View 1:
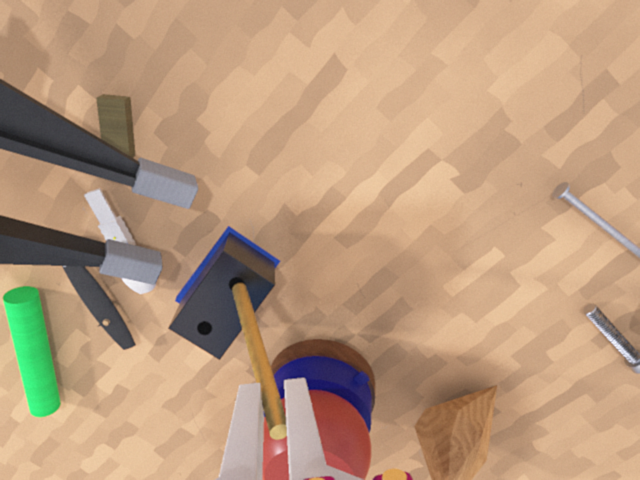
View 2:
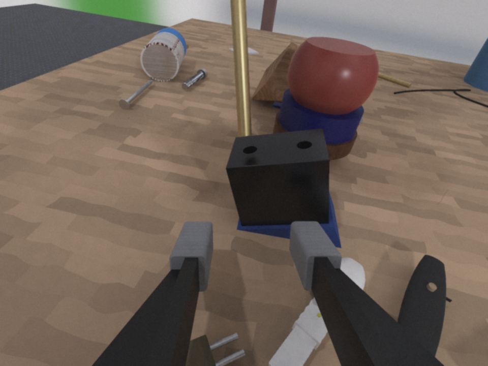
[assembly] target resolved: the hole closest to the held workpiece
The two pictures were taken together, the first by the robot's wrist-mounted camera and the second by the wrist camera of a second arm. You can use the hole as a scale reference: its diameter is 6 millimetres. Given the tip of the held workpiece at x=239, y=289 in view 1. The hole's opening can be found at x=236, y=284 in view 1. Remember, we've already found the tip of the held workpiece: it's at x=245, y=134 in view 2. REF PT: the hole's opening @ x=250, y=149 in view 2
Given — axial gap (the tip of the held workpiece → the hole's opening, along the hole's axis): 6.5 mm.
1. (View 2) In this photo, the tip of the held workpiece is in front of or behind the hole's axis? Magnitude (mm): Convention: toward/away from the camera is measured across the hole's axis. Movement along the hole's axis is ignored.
behind, 1.3 mm

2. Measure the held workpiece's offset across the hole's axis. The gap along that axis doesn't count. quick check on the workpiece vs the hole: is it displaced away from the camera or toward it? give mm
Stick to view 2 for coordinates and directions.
away from the camera, 1.3 mm

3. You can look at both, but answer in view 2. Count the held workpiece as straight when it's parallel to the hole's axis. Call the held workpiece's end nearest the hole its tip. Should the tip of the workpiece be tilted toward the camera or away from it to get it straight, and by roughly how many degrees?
Away from the camera, 16°

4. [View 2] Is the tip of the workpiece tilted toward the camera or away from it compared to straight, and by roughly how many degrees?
Toward the camera, 16°

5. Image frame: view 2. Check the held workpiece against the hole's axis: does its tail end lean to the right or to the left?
right

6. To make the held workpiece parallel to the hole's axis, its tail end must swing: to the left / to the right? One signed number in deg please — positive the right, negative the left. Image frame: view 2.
-8

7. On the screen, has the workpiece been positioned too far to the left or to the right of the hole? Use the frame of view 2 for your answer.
It has been positioned too far to the left.

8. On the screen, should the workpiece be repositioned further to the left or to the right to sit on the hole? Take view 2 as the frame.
It should be repositioned further to the right.
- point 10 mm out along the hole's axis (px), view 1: x=234, y=293
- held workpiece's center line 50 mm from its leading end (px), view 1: x=265, y=380
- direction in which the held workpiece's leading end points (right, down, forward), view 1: [-0.27, -0.46, 0.85]
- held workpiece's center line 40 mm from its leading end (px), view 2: x=239, y=20
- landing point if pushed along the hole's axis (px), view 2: x=247, y=148
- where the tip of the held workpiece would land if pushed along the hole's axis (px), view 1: x=240, y=283
